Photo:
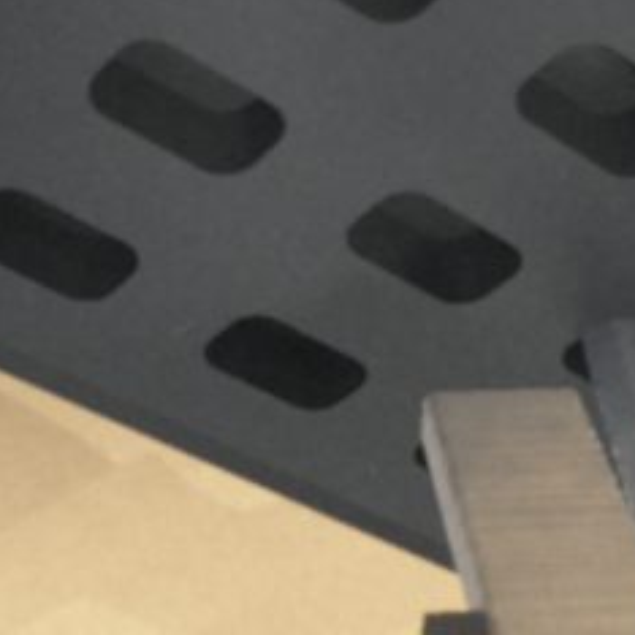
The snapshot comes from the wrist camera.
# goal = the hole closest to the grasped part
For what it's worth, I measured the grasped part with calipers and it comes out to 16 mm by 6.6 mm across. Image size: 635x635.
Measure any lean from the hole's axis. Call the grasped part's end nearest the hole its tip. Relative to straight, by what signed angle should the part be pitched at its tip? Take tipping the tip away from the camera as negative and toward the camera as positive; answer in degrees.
+12°

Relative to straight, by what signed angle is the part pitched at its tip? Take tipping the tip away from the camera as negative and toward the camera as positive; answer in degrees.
-12°

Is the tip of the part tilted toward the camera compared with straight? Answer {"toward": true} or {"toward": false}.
{"toward": false}

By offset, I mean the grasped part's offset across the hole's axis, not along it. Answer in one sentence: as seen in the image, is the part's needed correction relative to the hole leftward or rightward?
Its needed correction is leftward.

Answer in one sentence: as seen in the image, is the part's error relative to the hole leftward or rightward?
Its error is rightward.

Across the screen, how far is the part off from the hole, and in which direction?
3.5 mm to the right

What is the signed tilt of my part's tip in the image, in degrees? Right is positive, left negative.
-5°

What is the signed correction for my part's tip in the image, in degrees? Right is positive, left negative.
5°

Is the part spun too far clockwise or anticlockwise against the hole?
anticlockwise

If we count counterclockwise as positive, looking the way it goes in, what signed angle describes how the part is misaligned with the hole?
38°

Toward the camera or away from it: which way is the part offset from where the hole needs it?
Toward

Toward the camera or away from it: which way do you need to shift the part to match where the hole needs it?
Away
